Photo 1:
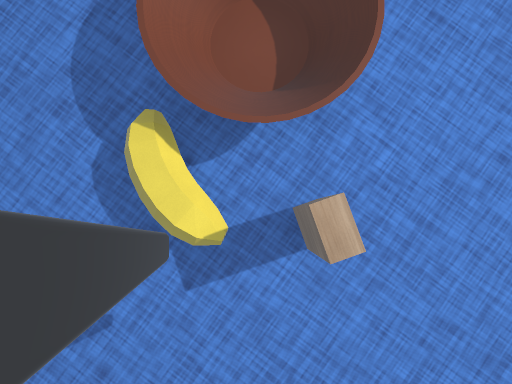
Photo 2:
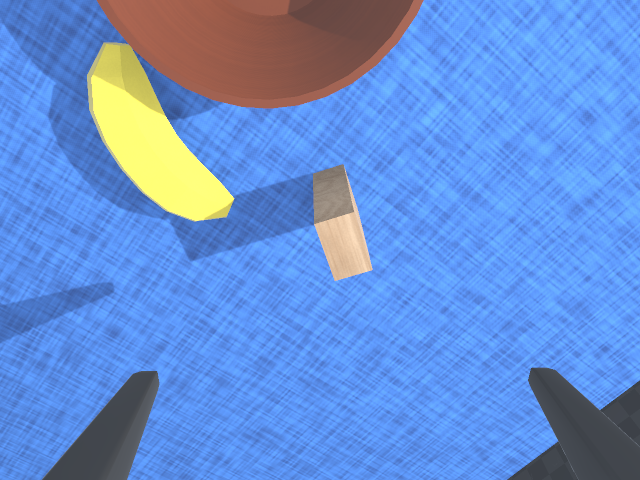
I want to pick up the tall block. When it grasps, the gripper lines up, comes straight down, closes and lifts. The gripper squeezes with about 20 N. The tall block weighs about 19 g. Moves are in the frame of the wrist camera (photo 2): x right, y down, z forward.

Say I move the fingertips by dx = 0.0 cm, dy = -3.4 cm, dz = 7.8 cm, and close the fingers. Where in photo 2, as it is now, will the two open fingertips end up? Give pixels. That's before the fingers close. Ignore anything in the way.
(219, 246) and (452, 246)

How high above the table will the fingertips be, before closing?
5.9 cm

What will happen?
It's held firmly, and lifts cleanly.

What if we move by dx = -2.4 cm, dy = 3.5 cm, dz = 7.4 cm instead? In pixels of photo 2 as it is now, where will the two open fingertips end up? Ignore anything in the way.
(159, 412) and (399, 409)

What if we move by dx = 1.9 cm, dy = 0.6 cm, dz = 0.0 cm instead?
(230, 399) and (599, 395)

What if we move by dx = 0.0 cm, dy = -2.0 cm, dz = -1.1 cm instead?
(144, 311) and (547, 308)
